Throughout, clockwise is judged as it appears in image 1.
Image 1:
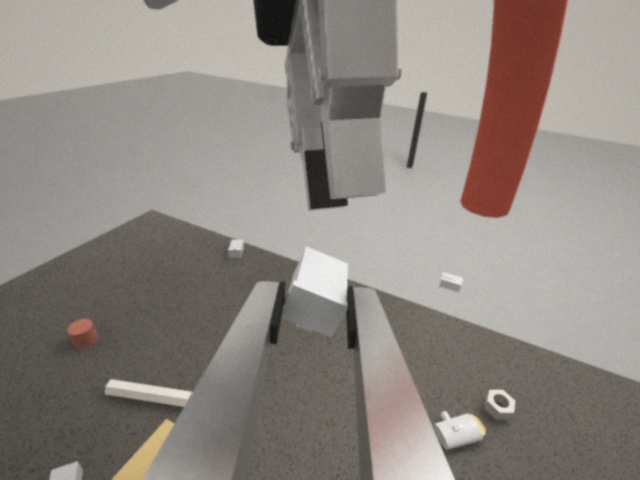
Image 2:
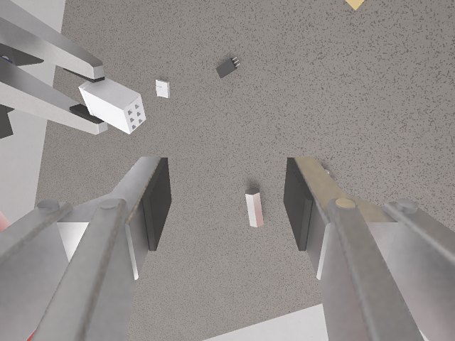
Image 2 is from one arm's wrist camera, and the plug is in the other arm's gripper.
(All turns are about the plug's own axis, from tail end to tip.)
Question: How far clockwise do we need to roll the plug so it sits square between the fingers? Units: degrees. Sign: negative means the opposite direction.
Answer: -19.3

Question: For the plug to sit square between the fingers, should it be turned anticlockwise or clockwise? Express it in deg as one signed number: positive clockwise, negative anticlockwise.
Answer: -19.3
